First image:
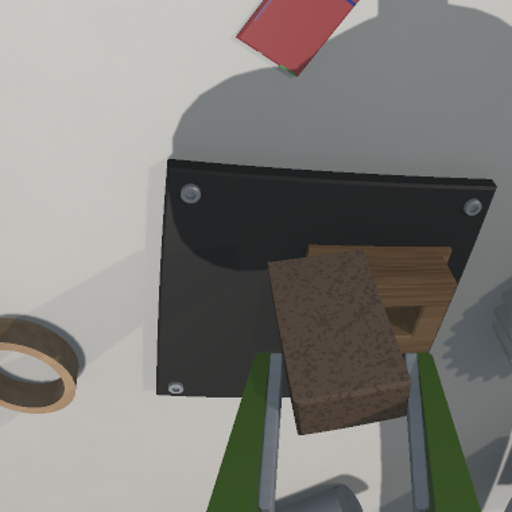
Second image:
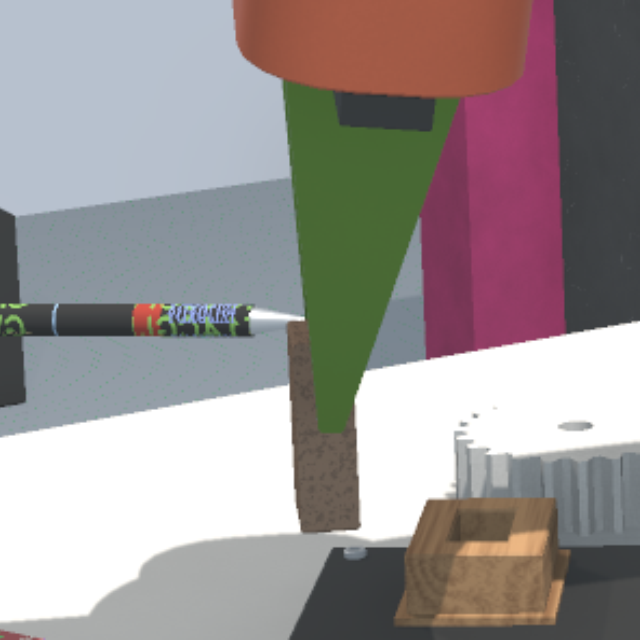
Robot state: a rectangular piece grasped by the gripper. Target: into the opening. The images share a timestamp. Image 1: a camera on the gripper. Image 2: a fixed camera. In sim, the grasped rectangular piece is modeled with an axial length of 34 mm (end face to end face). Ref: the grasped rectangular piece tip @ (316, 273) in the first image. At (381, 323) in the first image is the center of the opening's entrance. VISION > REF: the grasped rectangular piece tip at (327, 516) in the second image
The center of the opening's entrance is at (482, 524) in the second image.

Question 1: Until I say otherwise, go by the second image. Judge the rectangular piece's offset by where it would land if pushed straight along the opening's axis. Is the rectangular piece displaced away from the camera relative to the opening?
No

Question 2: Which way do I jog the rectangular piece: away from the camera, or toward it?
away

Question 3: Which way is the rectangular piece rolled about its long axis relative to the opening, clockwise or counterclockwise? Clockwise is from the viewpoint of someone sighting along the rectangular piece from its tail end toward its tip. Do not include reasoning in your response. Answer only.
counterclockwise

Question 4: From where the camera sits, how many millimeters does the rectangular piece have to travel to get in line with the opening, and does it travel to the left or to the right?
28 mm, to the right

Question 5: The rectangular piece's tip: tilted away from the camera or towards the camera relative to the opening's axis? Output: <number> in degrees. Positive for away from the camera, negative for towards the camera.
0

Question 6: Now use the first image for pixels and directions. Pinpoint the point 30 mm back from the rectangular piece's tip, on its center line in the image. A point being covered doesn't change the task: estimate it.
(349, 394)

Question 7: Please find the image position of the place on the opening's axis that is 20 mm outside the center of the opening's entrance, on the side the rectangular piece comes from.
(404, 387)

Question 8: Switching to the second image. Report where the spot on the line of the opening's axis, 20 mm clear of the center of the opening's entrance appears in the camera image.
(478, 419)

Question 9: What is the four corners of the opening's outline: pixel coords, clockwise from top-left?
(459, 509), (516, 508), (506, 541), (448, 541)

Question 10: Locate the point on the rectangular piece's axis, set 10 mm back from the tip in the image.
(324, 461)

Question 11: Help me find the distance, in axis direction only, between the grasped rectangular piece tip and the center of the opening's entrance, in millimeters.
9 mm

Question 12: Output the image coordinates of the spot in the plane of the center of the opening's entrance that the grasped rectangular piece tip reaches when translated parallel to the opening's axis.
(329, 566)

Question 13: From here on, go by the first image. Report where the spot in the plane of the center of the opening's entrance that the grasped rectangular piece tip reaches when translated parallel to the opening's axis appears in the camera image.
(308, 244)
